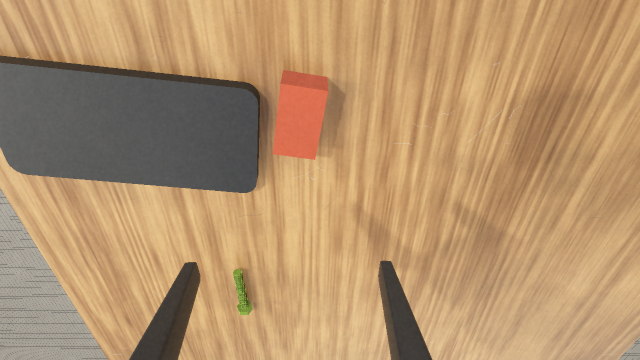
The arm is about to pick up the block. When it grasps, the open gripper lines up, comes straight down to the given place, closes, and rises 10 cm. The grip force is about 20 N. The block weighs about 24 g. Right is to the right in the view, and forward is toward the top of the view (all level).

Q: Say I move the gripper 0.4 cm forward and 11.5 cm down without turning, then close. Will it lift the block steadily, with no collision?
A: Yes
